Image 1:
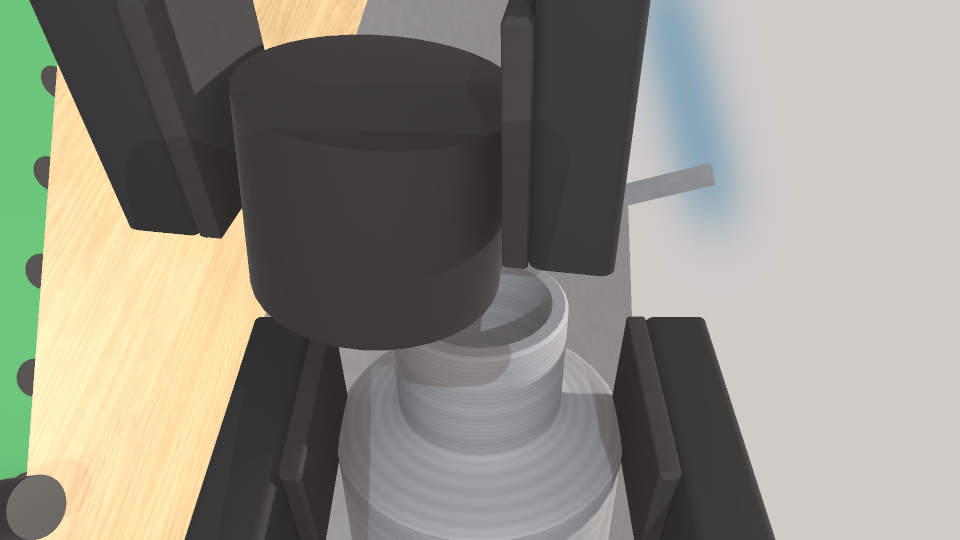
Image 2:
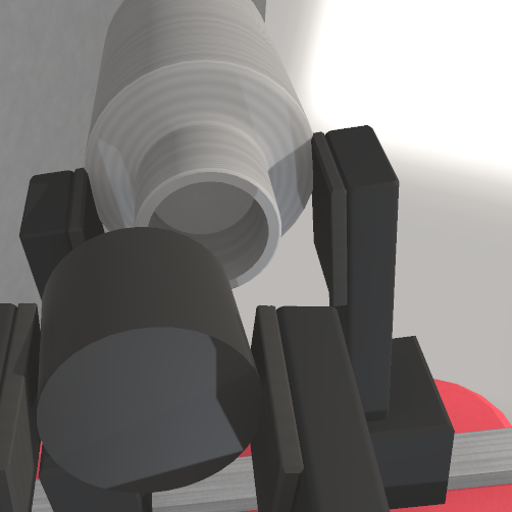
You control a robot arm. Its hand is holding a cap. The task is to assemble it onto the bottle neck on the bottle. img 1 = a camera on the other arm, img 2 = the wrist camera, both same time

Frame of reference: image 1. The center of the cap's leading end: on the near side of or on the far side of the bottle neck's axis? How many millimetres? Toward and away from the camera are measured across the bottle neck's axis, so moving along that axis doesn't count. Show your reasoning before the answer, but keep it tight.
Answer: Image 1: leading end at (377, 269), bottle neck at (479, 300)
Image 2: leading end at (137, 306), bottle neck at (207, 235)
Let g be the gap along the axis, d the offset away from image 1's camera, and s the offset to the right in image 1
s ≈ -11.8 mm
In image 1 it looks 3.5 mm out along the axis: 0.8 g + 0.6 d + 0.05 s = 3.5
In image 2 it looks 9.0 mm out along the axis: 0.53 g - 0.85 d - 0.09 s = 9.0
Solving: g = 8.3 mm, d = -4.2 mm
=> Near side, 4.2 mm
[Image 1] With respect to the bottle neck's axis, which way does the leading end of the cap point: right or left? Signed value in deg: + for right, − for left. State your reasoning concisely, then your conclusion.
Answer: Leading end at (377, 269)
20 mm back along its center line: (380, 100)
If it were straight, that would be at (361, 97)
The difference has a component of 19.2 px right
At about 10.52 px/mm, that's 19.2 / 10.52 = 1.8 mm
Its rear end leans asin(1.8 / 20) = 5° that way, so its leading end points left
=> -5
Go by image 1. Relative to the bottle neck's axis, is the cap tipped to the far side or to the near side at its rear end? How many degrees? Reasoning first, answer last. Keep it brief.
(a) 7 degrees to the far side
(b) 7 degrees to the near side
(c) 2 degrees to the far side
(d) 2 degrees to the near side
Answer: Leading end at (377, 269)
20 mm back along its center line: (380, 100)
If it were straight, that would be at (361, 97)
The difference has a component of 2.4 px to the near side
At about 3.99 px/mm, that's 2.4 / 3.99 = 0.6 mm
Its rear end leans asin(0.6 / 20) = 2° that way, so its leading end points to the far side
=> d
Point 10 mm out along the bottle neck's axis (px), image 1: (479, 231)
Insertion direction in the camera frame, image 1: [0.00, 0.82, 0.57]
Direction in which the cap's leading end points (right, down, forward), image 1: [-0.09, 0.81, 0.59]
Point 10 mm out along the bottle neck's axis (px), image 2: (212, 273)
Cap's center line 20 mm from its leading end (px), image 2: (150, 406)
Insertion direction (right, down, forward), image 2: [0.01, -0.53, 0.85]
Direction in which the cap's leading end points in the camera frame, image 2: [-0.08, -0.53, 0.84]
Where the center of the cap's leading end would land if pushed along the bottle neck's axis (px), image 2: (138, 274)
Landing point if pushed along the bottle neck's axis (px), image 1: (383, 327)
